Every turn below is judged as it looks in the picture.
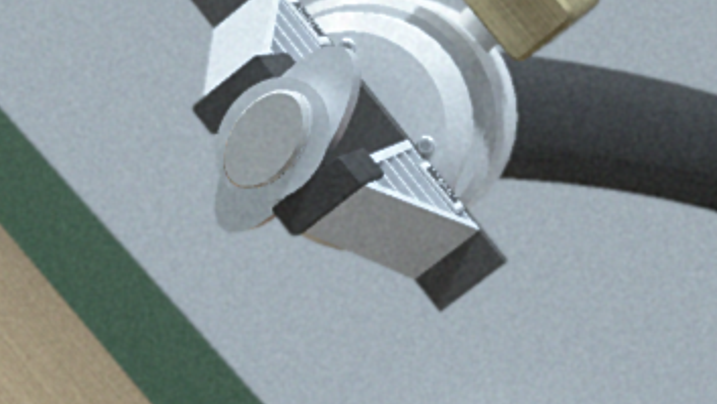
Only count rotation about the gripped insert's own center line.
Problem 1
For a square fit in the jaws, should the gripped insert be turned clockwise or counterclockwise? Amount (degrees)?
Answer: 18 degrees clockwise
